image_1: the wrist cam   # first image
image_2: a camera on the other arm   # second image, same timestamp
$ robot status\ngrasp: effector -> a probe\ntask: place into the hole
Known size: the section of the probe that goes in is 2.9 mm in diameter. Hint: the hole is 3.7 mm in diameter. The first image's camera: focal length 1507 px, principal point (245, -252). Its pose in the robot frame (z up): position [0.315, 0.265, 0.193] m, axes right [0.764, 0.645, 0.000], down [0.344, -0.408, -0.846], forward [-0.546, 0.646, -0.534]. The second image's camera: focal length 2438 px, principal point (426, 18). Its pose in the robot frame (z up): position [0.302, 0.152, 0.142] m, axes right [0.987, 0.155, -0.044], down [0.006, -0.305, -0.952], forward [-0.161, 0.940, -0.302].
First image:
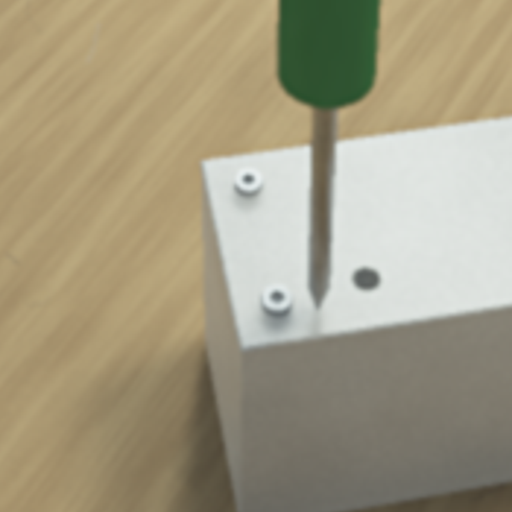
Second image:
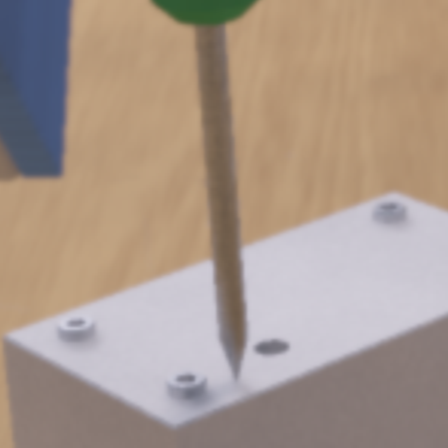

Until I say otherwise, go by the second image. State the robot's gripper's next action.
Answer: Shift the probe 4 mm to the right and 7 mm further from the camera. Then slide it straight in.
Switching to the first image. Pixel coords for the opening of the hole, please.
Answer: (366, 279)
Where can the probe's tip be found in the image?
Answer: (317, 309)
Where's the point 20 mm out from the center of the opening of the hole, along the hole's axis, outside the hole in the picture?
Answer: (373, 166)
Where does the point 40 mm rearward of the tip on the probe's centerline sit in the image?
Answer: (326, 67)
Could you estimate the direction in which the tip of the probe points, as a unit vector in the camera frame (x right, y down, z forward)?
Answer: [0.00, 0.85, 0.53]
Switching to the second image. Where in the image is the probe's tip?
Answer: (236, 378)
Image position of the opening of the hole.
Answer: (271, 347)
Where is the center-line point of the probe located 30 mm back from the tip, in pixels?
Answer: (214, 88)
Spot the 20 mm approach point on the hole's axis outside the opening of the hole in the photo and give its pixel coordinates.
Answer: (258, 161)
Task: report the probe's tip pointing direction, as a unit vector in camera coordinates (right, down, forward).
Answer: [0.04, 0.95, 0.30]
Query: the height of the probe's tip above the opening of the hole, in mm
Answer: 0 mm
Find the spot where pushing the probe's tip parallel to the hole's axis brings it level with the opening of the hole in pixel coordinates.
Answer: (236, 379)
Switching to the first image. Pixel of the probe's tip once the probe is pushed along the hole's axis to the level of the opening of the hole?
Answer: (317, 309)
